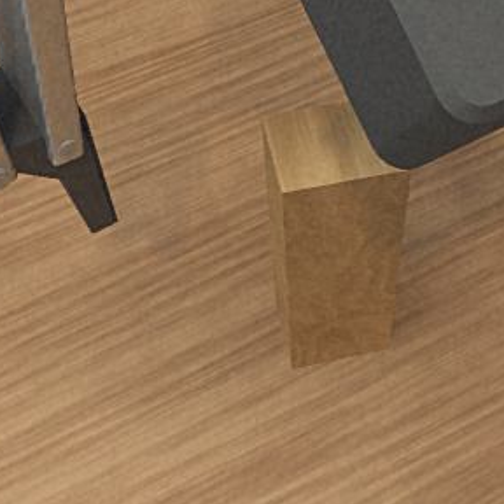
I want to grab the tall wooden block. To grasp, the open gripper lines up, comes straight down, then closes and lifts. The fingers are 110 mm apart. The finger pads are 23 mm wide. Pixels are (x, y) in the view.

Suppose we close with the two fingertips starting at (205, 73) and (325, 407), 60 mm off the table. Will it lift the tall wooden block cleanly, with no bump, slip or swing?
Yes
